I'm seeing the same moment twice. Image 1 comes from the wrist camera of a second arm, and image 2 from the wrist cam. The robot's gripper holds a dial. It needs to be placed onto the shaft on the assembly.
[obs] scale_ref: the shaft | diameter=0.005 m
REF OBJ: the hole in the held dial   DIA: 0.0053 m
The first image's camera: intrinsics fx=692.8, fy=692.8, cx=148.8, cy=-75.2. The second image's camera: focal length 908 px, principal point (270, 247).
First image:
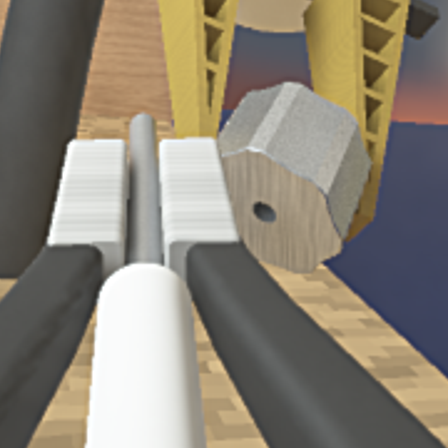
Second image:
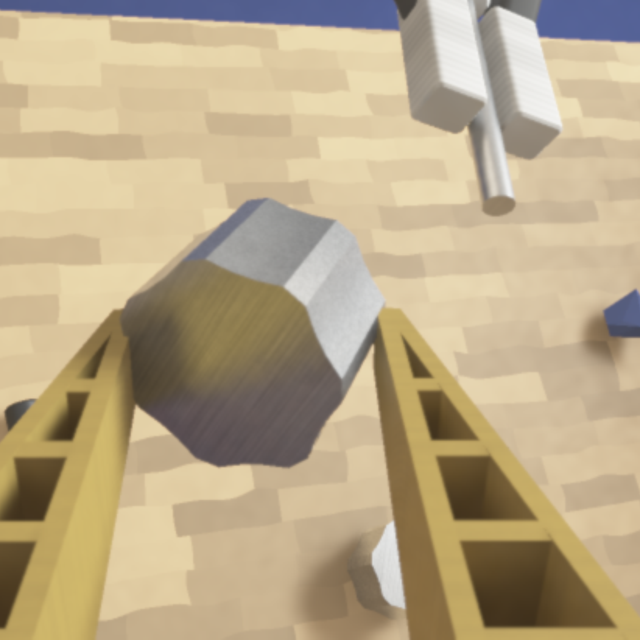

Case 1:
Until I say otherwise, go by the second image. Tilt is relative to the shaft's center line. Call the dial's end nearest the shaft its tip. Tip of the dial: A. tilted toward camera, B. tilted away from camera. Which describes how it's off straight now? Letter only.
B
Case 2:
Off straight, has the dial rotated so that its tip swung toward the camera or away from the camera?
Away from the camera
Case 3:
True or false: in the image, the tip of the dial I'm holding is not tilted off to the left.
True
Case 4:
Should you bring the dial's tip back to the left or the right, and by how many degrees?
The left, 15.7°
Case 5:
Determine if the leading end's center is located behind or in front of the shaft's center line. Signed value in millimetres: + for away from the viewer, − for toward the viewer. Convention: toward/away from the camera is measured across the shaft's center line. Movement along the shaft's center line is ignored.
5
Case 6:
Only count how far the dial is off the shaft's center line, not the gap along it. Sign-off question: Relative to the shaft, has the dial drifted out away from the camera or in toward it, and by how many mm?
Out away from the camera, 5 mm
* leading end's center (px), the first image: (264, 212)
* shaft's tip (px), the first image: (143, 126)
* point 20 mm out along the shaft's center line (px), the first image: (142, 84)
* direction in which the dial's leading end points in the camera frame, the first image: [-0.49, 0.39, -0.77]
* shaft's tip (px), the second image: (498, 205)
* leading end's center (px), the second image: (283, 295)
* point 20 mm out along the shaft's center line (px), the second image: (520, 318)
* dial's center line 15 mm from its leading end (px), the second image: (247, 342)
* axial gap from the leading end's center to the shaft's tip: 9 mm
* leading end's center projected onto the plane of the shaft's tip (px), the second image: (283, 248)
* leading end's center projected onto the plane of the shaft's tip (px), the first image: (272, 239)
